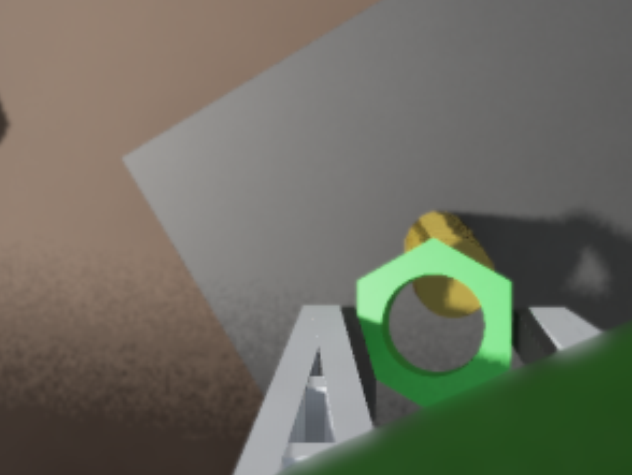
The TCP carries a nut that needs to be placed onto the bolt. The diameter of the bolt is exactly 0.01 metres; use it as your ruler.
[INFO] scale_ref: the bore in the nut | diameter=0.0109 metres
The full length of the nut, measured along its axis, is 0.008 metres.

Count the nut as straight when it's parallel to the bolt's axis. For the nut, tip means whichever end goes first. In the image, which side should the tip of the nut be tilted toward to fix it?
Left
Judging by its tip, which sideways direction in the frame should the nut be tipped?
Left
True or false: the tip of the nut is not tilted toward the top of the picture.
True
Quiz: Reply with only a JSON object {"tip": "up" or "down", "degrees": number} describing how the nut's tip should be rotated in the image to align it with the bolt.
{"tip": "up", "degrees": 8}
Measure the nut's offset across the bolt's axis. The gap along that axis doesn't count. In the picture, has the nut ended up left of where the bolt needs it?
Yes
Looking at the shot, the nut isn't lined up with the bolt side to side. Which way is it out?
Left
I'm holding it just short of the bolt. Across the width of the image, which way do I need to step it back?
To the right.
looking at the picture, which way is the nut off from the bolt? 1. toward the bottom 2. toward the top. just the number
1
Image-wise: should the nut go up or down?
Up
